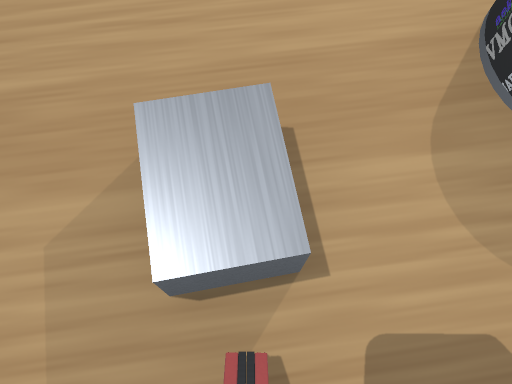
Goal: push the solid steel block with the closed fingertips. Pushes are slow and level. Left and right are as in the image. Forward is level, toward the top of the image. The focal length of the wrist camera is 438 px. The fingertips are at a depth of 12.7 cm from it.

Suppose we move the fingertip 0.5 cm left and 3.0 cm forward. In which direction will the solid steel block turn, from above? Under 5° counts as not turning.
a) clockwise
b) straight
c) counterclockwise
b

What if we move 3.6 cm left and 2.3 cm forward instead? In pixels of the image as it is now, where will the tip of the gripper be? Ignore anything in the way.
(128, 284)
